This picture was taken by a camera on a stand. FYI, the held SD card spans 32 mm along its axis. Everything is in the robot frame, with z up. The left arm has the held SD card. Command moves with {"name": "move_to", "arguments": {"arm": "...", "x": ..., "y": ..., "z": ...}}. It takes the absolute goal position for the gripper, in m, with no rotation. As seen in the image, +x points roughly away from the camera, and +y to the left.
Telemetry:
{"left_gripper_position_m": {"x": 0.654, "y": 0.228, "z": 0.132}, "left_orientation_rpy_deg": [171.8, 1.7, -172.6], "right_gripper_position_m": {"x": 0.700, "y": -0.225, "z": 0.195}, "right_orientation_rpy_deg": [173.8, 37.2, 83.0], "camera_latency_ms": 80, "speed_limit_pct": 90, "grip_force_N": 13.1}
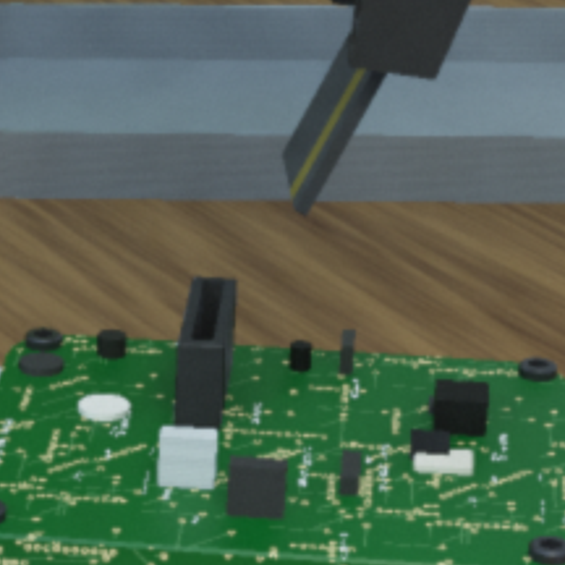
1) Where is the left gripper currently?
{"x": 0.654, "y": 0.228, "z": 0.132}
